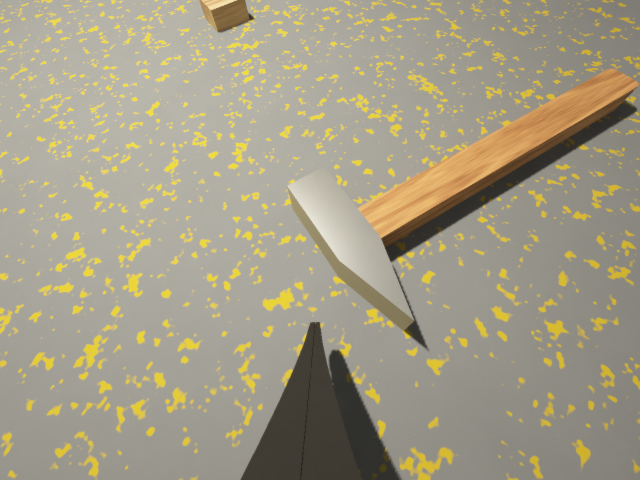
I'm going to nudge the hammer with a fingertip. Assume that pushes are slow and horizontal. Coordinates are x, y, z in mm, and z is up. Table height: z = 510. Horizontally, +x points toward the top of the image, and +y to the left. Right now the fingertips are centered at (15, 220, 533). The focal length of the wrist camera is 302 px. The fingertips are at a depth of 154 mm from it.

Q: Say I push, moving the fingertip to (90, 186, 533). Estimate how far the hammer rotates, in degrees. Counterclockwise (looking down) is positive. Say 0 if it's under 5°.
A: 0

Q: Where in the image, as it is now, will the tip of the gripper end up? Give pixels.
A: (370, 203)

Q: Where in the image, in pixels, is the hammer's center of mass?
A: (365, 224)

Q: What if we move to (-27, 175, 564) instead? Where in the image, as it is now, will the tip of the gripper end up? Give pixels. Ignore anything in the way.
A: (438, 436)

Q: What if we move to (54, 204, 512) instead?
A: (343, 271)

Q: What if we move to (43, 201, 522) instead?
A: (349, 283)

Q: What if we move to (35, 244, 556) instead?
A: (262, 278)
